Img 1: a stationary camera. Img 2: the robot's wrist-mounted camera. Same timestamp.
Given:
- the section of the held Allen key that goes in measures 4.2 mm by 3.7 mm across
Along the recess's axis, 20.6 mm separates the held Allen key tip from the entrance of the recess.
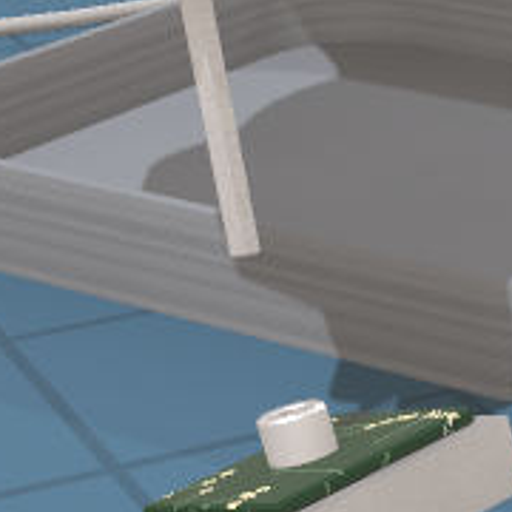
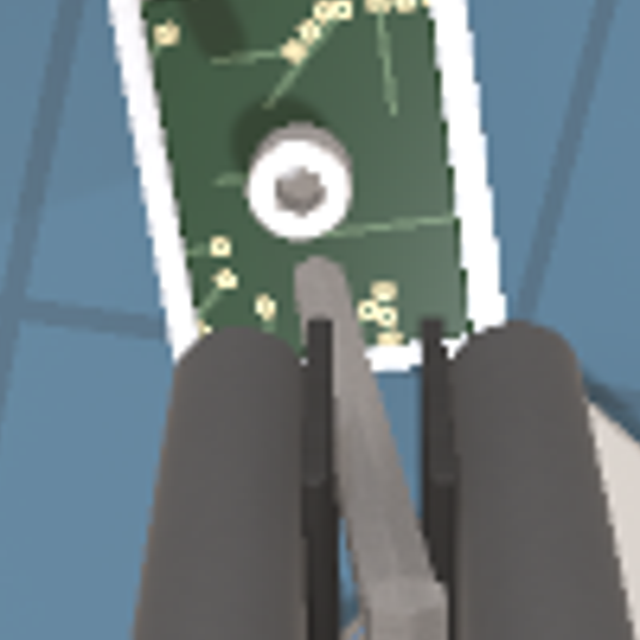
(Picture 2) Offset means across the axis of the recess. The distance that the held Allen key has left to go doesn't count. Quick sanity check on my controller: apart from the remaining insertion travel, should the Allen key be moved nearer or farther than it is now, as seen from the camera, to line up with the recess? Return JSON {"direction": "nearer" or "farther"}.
{"direction": "nearer"}
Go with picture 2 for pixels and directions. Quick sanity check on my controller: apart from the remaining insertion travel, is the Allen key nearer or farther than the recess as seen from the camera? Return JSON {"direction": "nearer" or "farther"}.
{"direction": "farther"}
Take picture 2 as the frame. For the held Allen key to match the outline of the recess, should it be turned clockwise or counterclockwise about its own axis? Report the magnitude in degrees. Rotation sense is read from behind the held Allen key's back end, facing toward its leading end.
Unclear from this view: somewhere between 1 degree counterclockwise and 32 degrees counterclockwise. I'd look again from closer, or from another side.
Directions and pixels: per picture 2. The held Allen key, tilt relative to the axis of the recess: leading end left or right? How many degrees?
left, 5 degrees
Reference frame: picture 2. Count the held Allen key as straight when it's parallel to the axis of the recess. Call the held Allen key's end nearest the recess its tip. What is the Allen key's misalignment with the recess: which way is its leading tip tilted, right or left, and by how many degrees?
Left, 5 degrees
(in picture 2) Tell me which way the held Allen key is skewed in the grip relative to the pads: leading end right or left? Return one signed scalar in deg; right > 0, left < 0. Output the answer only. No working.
-5
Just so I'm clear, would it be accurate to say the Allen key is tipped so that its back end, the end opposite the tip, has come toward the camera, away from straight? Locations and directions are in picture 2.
Yes
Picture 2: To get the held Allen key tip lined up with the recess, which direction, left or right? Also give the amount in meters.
left, 0.0025 m
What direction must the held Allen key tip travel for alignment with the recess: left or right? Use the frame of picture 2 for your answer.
left
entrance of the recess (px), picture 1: [290, 410]
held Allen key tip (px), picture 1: [245, 253]
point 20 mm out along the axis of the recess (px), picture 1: [243, 257]
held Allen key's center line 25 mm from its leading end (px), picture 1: [204, 45]
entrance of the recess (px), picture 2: [298, 191]
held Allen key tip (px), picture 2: [317, 279]
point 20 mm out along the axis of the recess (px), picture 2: [287, 264]
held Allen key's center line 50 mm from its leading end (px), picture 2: [380, 530]
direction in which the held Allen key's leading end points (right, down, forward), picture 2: [-0.07, -0.38, 0.92]
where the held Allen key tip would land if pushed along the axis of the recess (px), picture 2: [325, 203]
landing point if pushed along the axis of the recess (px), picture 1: [293, 413]
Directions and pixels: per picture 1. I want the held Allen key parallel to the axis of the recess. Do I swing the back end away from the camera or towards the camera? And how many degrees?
away, 3 degrees
